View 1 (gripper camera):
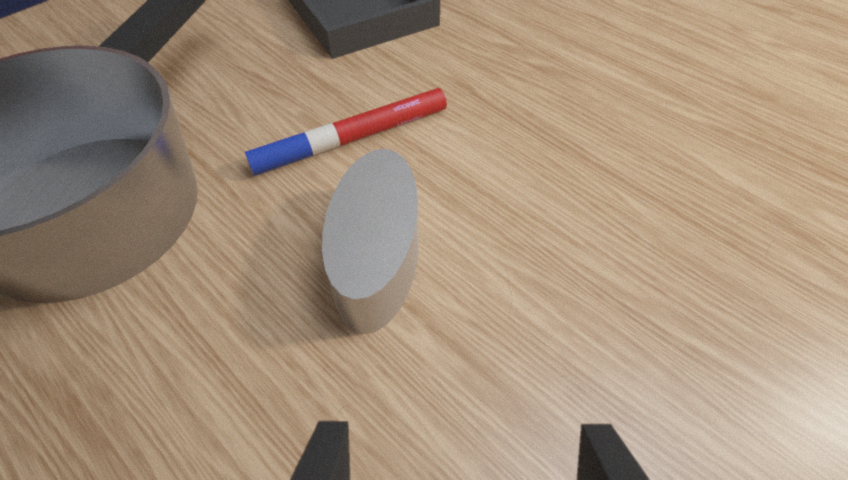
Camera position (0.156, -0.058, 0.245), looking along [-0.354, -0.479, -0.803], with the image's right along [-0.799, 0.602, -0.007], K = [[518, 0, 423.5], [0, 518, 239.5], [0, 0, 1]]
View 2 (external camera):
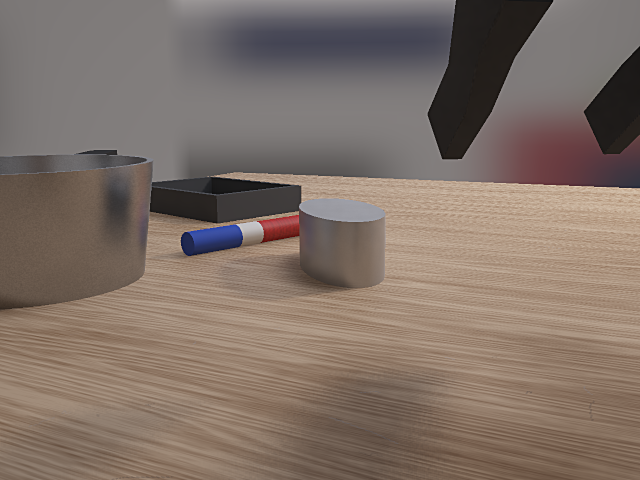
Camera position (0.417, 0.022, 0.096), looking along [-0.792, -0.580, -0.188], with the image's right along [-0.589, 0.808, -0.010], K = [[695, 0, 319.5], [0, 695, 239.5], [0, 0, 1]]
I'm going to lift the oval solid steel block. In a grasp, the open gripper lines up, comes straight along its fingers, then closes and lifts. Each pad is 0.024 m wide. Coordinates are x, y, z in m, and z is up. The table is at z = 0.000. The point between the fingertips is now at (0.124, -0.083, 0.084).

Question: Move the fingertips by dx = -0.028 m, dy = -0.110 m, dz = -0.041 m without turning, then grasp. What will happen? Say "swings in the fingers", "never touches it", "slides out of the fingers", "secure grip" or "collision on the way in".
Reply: slides out of the fingers

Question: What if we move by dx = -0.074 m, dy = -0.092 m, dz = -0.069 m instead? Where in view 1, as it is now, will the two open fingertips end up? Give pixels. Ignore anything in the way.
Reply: (392, 259) and (517, 260)

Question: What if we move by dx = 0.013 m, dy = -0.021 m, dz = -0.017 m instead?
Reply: (287, 441) and (490, 443)

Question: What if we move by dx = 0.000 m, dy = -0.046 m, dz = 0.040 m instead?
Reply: (242, 278) and (486, 279)

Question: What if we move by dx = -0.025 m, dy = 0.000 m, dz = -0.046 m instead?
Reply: (419, 446) and (594, 448)

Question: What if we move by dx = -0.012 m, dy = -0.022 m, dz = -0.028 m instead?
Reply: (355, 405) and (538, 407)

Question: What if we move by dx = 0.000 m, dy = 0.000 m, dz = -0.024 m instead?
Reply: (358, 475) and (561, 478)

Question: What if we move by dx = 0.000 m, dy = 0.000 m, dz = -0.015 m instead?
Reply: (355, 469) and (566, 471)
